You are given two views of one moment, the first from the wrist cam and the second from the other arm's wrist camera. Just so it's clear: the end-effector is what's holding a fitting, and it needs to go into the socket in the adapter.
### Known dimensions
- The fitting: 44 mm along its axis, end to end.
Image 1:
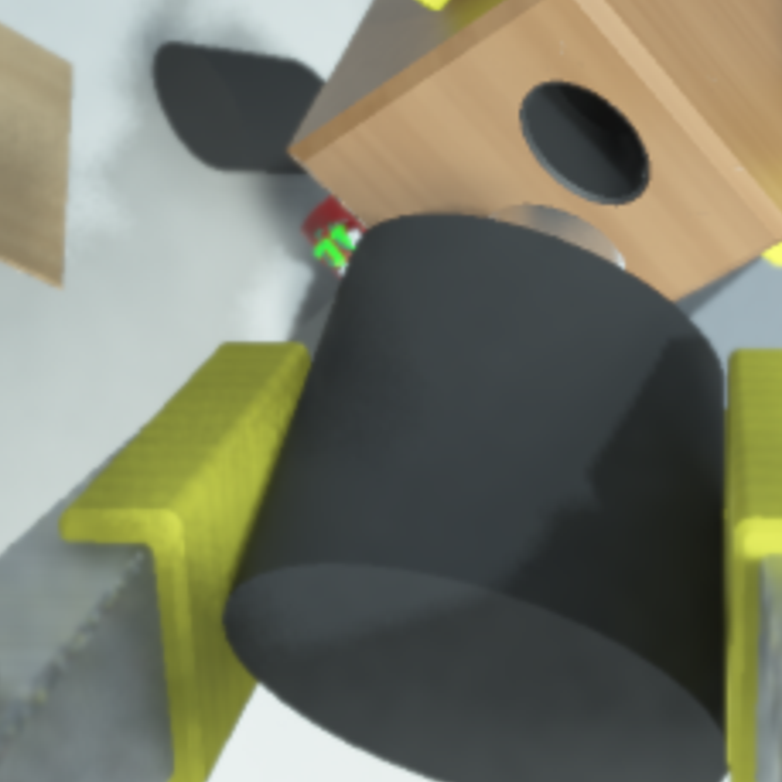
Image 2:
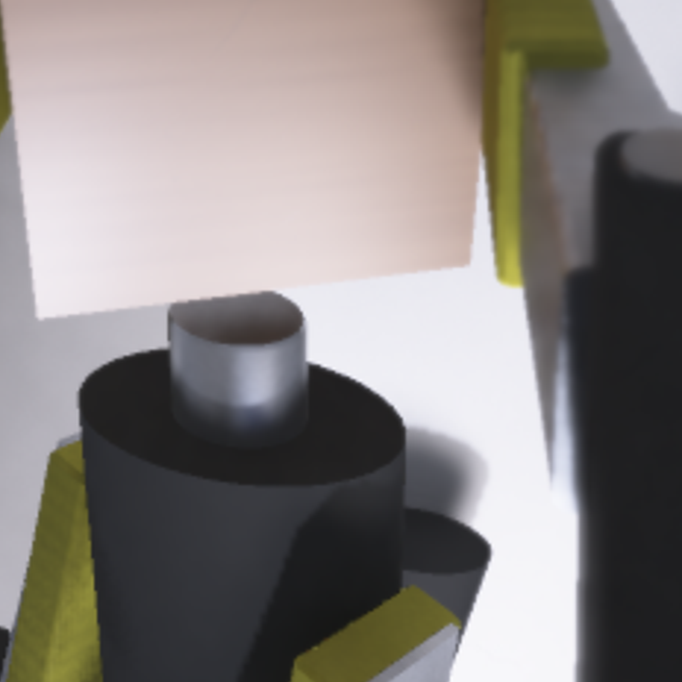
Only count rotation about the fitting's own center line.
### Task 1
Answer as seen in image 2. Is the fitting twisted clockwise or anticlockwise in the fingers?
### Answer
anticlockwise
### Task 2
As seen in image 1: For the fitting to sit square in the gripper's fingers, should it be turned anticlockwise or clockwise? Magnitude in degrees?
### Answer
28° anticlockwise
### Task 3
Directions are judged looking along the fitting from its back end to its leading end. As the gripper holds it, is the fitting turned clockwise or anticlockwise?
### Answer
clockwise
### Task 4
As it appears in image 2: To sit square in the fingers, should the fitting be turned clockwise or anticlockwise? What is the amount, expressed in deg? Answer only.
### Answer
28° clockwise
